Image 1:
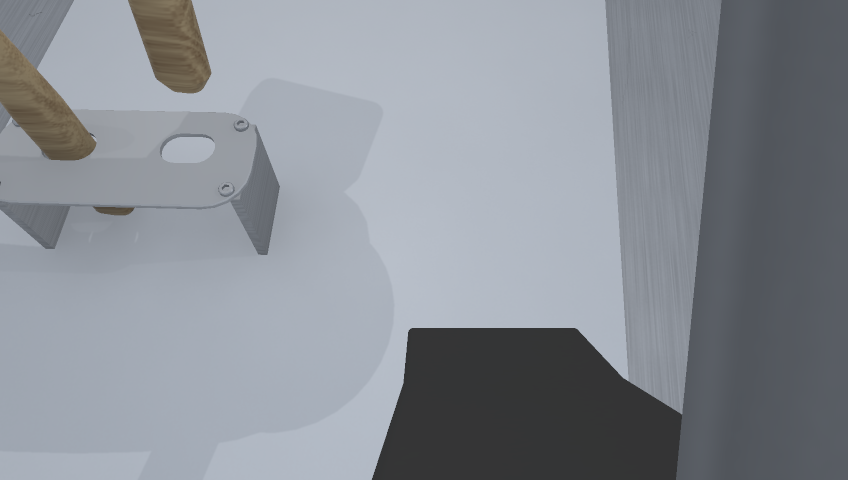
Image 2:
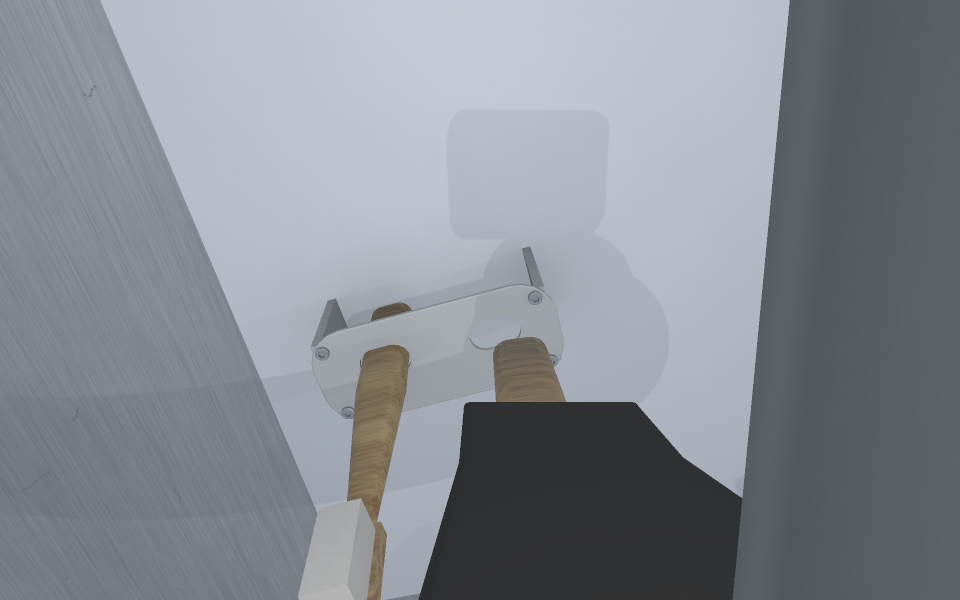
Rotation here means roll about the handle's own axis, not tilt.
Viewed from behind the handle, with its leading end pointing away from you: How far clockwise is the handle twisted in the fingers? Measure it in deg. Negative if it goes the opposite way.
-8
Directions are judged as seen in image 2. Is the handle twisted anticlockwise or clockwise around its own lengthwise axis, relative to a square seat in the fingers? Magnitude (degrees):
anticlockwise, 8°
